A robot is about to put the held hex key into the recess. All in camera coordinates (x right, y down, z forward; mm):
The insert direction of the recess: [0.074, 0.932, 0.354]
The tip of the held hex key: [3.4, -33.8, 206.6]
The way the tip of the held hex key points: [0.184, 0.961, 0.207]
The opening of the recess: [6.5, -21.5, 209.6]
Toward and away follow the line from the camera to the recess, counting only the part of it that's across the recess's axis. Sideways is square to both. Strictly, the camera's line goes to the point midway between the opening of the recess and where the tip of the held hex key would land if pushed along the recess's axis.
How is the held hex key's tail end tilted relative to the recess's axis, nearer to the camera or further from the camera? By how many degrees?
Further, 9°

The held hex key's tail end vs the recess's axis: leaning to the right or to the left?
Left

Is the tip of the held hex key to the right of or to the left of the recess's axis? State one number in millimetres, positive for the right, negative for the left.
-2.2

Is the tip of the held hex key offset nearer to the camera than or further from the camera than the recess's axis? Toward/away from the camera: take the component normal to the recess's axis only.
Further
